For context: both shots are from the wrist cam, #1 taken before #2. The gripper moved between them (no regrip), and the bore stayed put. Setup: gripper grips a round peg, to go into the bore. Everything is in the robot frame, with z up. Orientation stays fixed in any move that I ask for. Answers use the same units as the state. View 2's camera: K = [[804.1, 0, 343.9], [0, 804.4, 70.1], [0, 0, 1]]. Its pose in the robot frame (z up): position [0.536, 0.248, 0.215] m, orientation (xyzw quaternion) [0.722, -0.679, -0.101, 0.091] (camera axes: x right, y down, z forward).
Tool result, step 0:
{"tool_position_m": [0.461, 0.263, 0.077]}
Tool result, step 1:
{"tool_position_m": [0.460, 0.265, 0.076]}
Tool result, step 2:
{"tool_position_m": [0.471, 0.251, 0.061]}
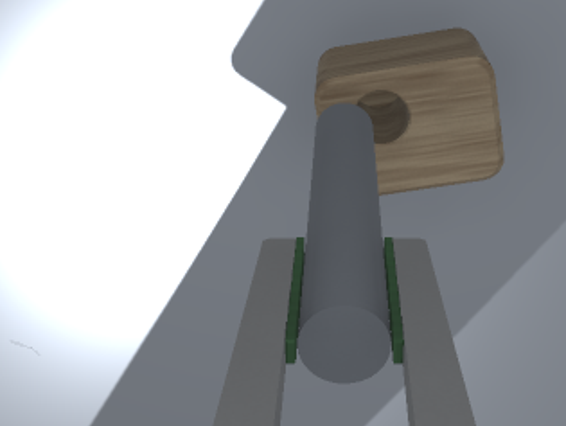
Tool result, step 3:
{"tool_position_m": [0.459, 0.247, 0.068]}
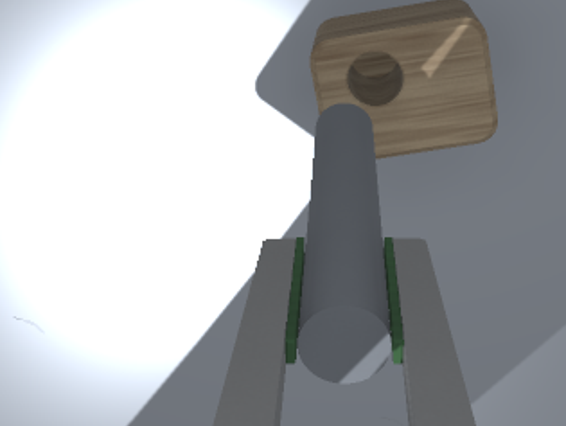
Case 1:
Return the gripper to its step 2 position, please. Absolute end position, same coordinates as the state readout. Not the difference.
[0.471, 0.251, 0.061]
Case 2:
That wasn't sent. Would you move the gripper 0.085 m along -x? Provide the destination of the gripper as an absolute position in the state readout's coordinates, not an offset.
[0.374, 0.247, 0.068]
